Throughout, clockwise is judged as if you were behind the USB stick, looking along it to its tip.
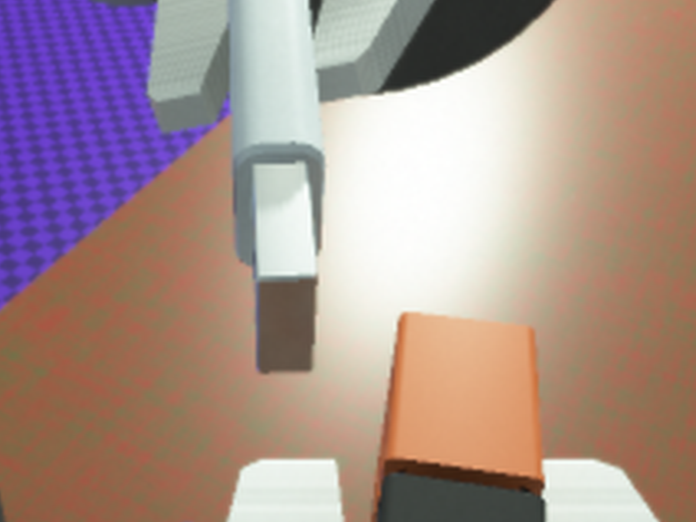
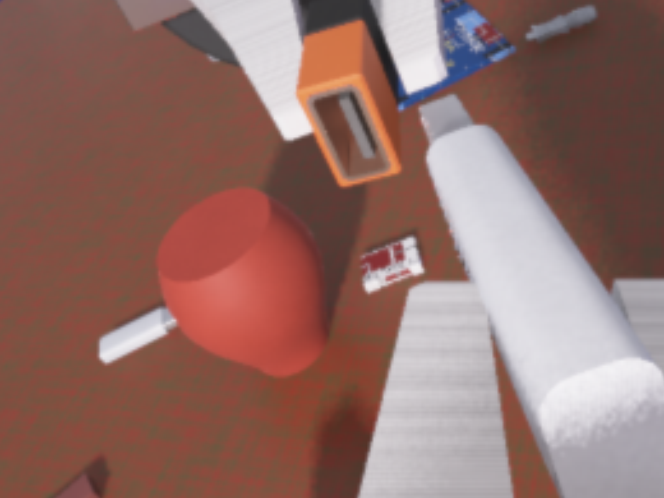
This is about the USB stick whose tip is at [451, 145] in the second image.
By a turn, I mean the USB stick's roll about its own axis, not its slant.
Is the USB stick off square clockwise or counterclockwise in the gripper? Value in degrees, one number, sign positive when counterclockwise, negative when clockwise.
+18
